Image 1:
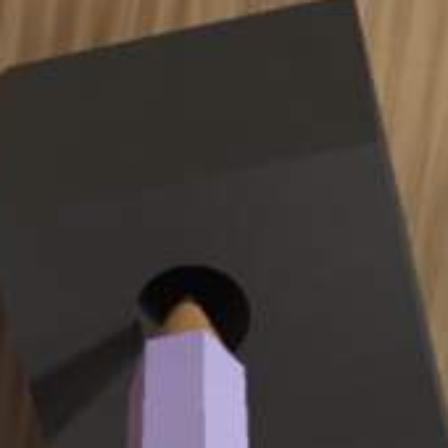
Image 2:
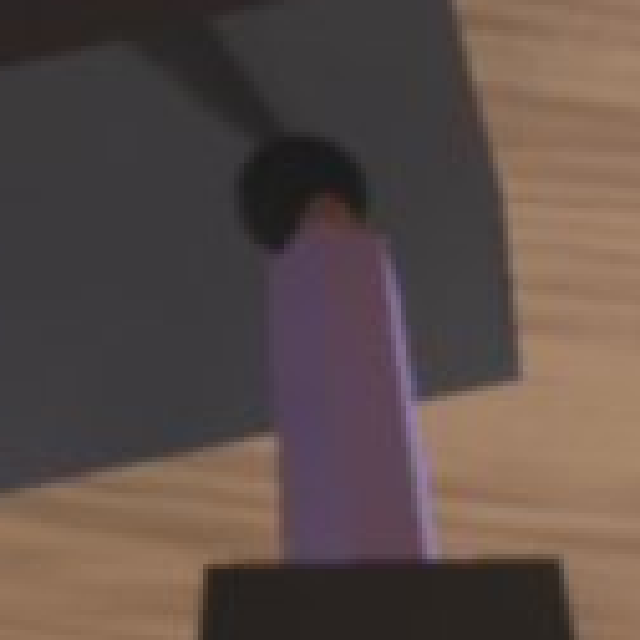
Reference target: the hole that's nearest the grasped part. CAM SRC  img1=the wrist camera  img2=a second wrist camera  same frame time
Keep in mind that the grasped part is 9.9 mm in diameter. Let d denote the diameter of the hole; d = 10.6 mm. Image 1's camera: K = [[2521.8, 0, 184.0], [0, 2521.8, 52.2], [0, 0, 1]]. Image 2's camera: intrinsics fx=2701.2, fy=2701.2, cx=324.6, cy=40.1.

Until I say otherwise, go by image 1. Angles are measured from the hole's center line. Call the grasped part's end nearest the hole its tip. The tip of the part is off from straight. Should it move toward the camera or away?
toward
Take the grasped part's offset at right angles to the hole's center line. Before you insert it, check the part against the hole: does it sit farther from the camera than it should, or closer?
Closer
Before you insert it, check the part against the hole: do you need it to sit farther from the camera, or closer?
Farther
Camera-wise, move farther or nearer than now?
Farther
